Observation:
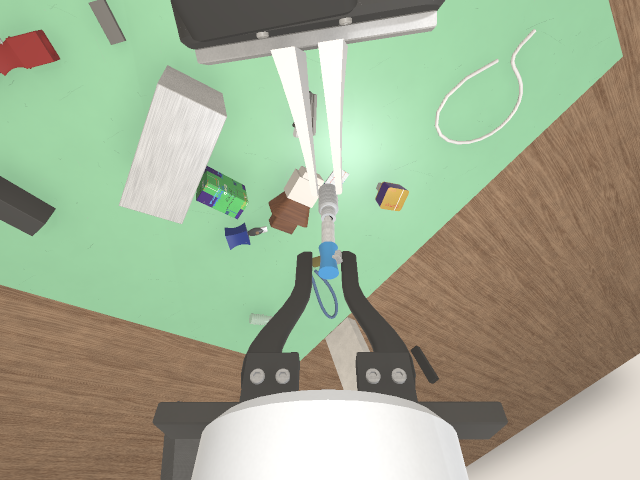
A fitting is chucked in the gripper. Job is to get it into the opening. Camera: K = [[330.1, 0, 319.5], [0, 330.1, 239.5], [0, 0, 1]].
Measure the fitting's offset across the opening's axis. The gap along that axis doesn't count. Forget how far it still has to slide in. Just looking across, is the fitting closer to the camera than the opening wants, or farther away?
closer
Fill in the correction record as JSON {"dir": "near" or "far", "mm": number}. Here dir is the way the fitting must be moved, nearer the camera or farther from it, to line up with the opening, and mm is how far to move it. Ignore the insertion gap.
{"dir": "far", "mm": 1.2}
